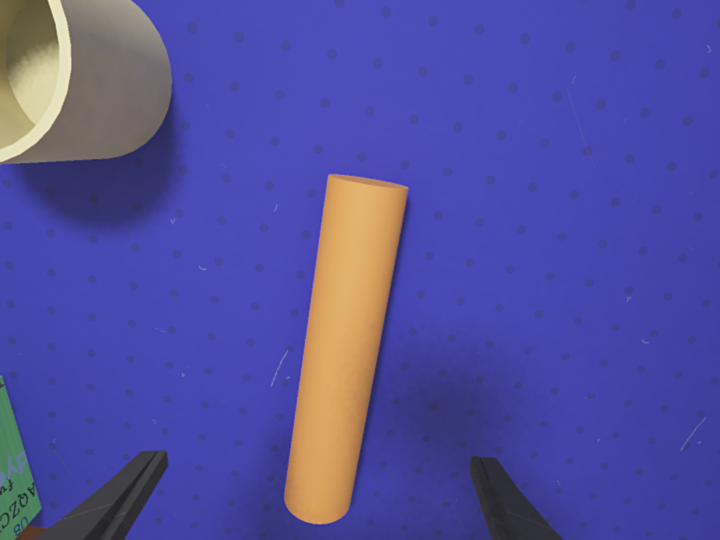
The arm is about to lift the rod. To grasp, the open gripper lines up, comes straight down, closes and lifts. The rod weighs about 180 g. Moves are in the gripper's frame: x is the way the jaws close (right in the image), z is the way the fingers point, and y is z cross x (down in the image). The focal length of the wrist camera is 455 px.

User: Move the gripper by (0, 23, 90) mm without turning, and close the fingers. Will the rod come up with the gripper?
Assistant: No
